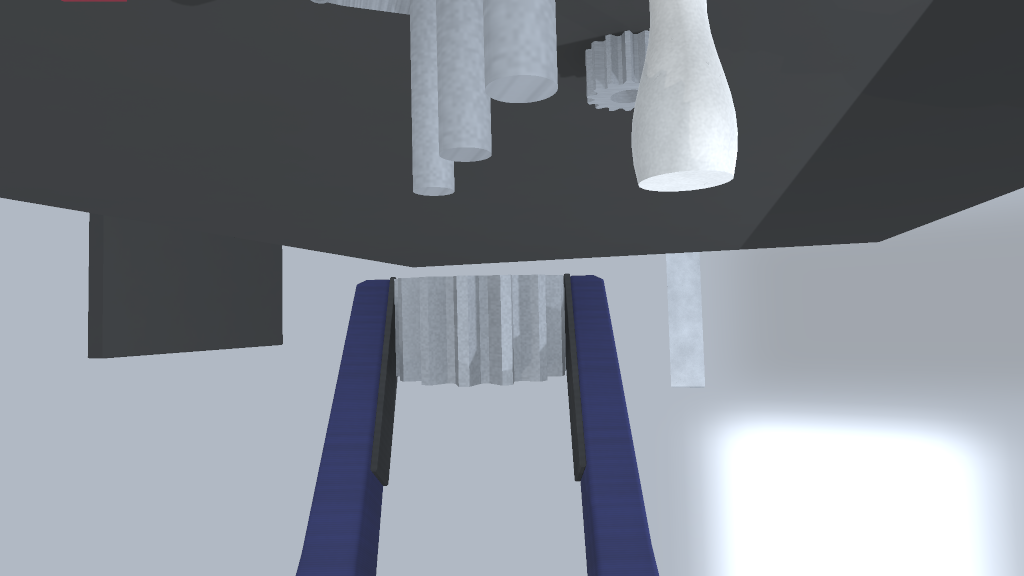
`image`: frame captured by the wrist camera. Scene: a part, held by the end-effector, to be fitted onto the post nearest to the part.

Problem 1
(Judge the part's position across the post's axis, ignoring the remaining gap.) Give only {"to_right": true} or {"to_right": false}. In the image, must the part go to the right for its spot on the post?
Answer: {"to_right": false}
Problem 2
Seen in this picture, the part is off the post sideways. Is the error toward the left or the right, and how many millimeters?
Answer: Toward the right, 2.1 mm
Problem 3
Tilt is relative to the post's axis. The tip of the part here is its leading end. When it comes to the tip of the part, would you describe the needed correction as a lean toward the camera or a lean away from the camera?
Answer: Away
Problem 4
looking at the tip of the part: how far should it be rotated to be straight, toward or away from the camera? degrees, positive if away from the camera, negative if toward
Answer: +3°
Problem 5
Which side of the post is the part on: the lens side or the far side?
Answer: the lens side
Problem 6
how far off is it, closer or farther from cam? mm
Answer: closer, 3.8 mm
